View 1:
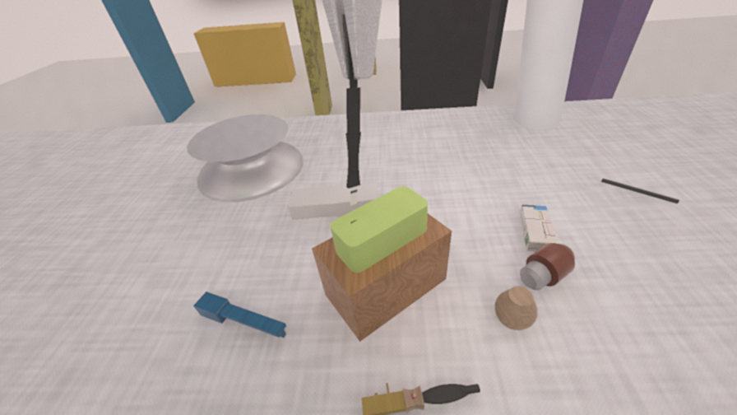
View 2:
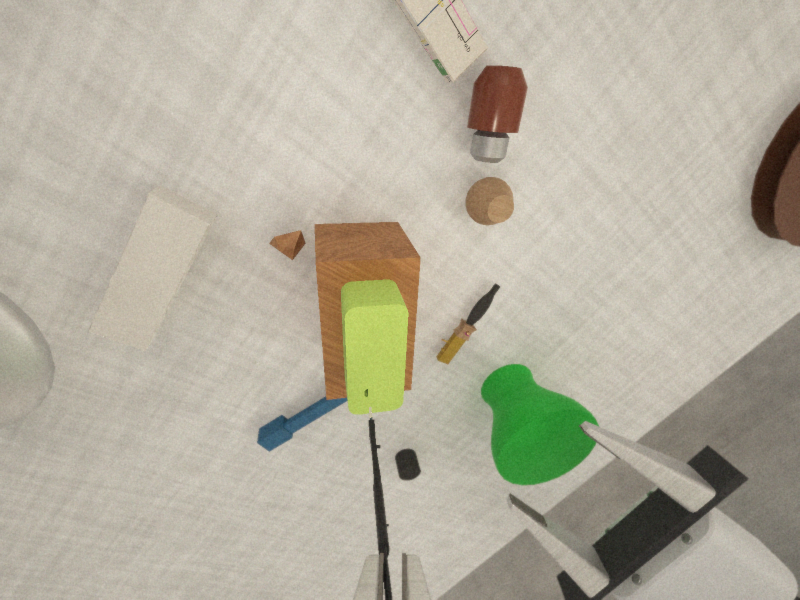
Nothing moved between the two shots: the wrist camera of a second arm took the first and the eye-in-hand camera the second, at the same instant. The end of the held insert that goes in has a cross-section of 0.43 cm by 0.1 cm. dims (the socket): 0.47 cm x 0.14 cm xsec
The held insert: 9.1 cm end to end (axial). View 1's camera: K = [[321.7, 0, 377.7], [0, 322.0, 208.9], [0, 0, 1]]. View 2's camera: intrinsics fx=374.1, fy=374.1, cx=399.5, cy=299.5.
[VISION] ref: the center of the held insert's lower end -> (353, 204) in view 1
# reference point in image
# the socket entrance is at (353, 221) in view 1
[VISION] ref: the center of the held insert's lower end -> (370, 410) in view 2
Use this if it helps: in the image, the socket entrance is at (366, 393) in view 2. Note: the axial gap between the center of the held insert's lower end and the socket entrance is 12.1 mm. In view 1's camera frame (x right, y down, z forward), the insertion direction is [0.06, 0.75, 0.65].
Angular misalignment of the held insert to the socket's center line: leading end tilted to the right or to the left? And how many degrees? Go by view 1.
7° left
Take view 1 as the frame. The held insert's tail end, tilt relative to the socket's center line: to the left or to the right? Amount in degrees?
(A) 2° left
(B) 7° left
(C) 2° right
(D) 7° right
D
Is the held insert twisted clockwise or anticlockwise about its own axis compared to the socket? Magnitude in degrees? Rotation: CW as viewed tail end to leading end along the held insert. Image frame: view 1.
Hard to tell from this view: somewhere between 8° clockwise and 20° anticlockwise. A closer look or another angle would help.
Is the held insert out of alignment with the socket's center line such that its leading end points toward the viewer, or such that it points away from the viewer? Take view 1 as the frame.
Toward
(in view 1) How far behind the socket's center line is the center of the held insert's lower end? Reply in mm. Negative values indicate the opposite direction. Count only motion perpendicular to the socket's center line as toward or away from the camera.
1
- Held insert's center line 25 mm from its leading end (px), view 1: (353, 161)
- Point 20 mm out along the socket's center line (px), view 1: (348, 193)
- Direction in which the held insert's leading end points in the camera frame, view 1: [-0.04, 0.86, 0.52]
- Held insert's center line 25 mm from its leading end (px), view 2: (374, 453)
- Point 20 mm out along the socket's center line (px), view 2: (372, 428)
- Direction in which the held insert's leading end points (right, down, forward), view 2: [-0.13, -0.32, 0.94]
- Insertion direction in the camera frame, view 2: [-0.20, -0.49, 0.85]
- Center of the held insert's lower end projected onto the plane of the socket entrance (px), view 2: (366, 390)
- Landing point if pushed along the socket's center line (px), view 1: (355, 220)
